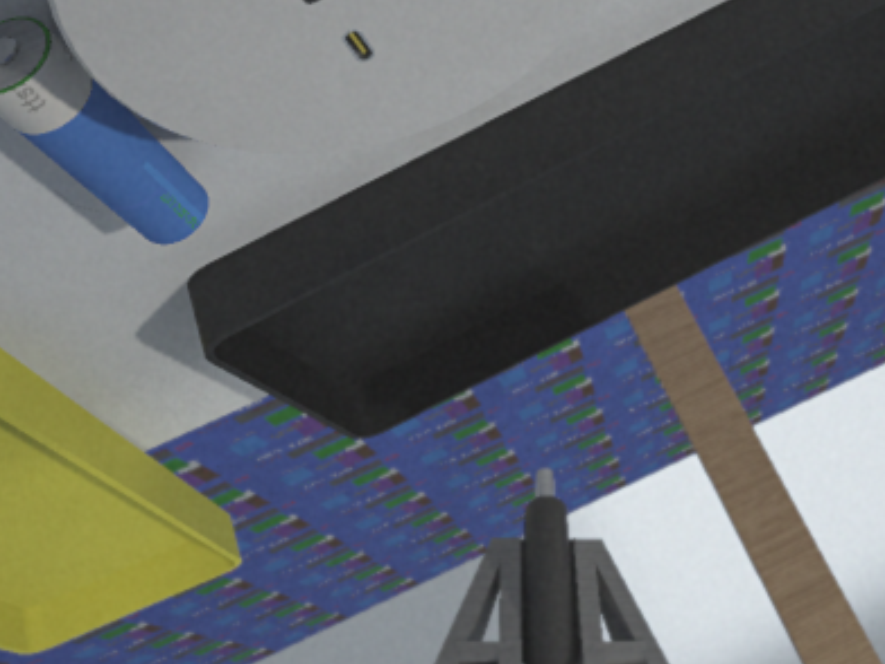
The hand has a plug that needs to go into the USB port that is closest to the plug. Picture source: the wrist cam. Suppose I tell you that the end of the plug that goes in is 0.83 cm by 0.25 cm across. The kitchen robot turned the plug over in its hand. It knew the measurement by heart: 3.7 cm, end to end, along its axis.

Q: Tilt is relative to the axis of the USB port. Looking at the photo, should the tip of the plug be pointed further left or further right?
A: It should be pointed further left.

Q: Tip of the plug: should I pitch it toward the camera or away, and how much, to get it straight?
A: Toward, 30.1°

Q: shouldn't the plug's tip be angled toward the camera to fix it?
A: yes

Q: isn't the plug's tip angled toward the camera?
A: no

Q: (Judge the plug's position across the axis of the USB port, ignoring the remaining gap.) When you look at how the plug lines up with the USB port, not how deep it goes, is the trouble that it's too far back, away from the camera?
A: Yes

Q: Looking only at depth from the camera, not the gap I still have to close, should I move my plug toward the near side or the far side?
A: Toward the near side.

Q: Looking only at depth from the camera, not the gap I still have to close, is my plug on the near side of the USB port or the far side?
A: It's on the far side.

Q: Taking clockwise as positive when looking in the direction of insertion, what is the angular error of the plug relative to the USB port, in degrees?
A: 24.0°

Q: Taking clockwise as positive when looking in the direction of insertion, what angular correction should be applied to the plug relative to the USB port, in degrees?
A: -24.0°
